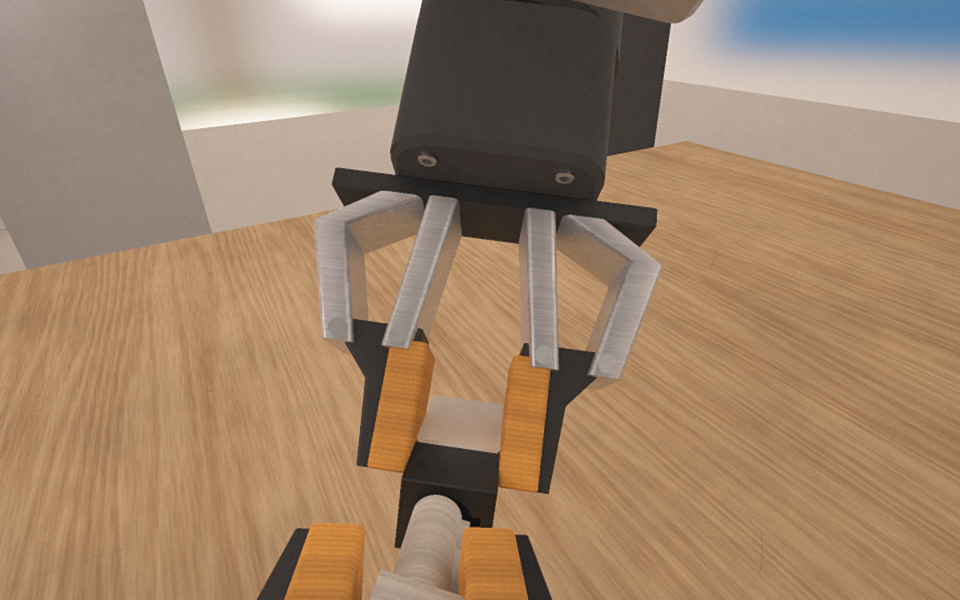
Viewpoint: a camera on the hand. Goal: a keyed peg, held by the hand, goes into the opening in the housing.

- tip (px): (436, 517)
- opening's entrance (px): (444, 521)
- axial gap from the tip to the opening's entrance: 3 mm
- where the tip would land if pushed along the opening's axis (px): (438, 509)
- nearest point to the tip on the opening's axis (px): (443, 529)
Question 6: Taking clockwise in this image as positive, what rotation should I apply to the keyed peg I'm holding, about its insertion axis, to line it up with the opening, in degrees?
-11°
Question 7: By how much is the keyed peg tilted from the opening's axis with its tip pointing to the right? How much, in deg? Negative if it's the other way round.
0
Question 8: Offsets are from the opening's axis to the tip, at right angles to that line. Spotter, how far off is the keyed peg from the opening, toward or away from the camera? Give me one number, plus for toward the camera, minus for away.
+3 mm
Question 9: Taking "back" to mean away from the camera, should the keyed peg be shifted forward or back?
back
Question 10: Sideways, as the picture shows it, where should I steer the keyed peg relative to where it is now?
Further right
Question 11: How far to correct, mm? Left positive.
-2 mm
